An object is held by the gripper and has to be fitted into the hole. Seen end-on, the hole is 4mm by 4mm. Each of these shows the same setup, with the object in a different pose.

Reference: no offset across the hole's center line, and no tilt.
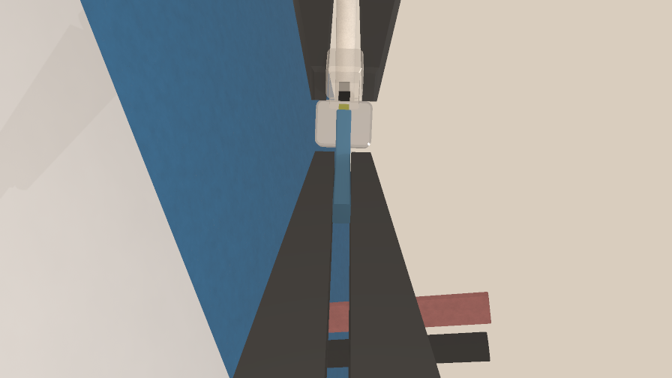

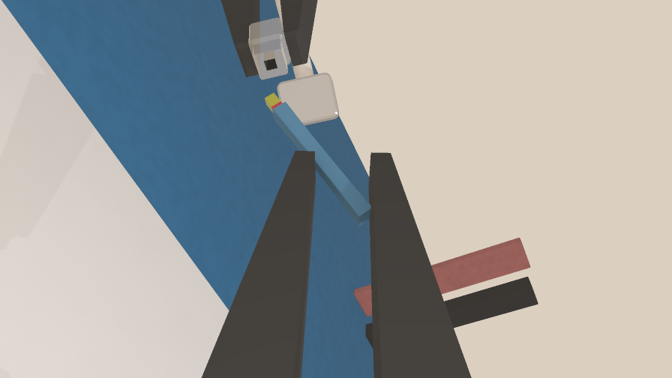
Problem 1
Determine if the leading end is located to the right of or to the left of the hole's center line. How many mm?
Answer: 0.9 mm left
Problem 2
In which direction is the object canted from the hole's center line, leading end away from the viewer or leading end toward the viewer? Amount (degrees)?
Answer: 17.0° toward
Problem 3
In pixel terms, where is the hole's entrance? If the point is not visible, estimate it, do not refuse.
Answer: (270, 64)
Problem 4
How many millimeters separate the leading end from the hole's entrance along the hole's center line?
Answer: 29.3 mm
